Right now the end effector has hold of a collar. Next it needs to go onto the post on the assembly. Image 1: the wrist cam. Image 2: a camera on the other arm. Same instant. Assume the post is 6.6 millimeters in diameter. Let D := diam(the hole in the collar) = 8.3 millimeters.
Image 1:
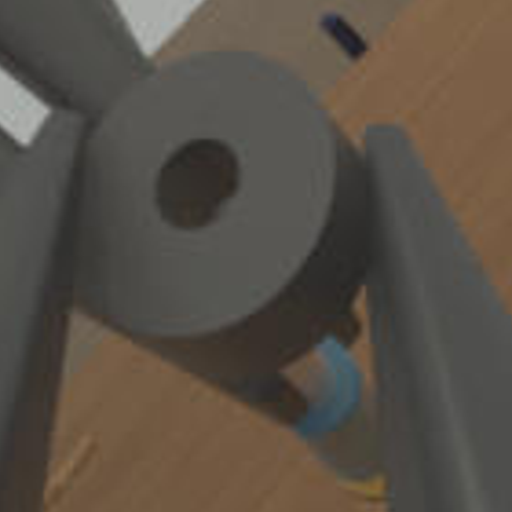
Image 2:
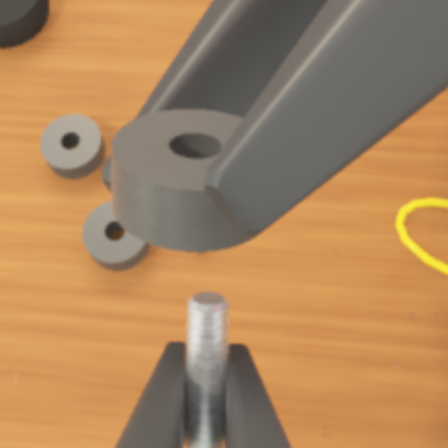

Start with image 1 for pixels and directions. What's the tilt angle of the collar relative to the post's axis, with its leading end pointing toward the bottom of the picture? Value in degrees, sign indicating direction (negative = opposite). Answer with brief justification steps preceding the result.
Leading end at (246, 233)
10 mm back along its center line: (200, 186)
If it were straight, that would be at (225, 201)
The difference has a component of 17.7 px toward the top of the picture
At about 11.75 px/mm, that's 17.7 / 11.75 = 1.5 mm
Its rear end leans asin(1.5 / 10) = 9° that way, so its leading end points toward the bottom of the picture
Answer: 9
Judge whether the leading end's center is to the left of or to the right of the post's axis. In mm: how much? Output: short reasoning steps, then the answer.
Leading end at (246, 233), post at (227, 273)
Gap along the axis ≈ 14.2 mm
Pushed straight on, it lands at (272, 272)
Its miss has a component of 45.4 px to the right
Scale that way ≈ 9.75 px/mm
Offset = 45.4 / 9.75 = 4.7 mm
Answer: Right, 4.7 mm
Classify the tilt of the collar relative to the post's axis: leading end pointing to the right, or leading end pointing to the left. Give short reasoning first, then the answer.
Leading end at (246, 233)
10 mm back along its center line: (200, 186)
If it were straight, that would be at (225, 201)
The difference has a component of 25.1 px to the left
At about 11.27 px/mm, that's 25.1 / 11.27 = 2.2 mm
Its rear end leans asin(2.2 / 10) = 13° that way, so its leading end points to the right
Answer: Right
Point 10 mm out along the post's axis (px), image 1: (206, 246)
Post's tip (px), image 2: (208, 298)
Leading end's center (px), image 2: (192, 204)
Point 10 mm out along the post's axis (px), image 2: (210, 238)
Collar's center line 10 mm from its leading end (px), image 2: (195, 149)
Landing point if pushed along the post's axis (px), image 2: (190, 288)
